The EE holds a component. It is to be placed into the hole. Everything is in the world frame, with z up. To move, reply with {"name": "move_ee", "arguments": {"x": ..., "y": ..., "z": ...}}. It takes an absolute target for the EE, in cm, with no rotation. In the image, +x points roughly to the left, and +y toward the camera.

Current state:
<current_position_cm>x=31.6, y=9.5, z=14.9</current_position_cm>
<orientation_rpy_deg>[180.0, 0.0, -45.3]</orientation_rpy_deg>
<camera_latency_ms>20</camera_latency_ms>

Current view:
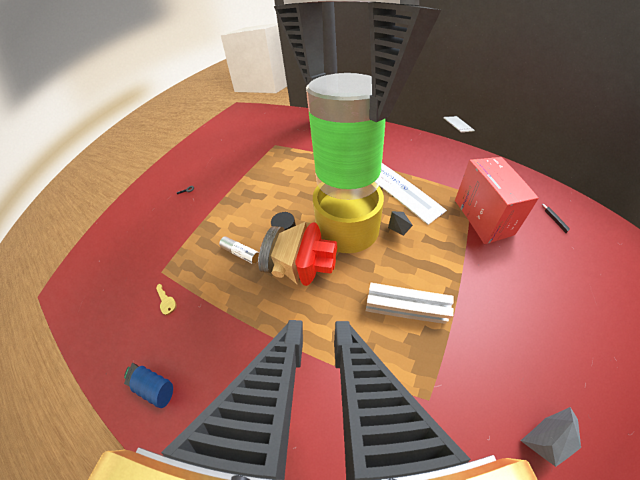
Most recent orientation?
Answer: [180.0, 0.0, -45.3]
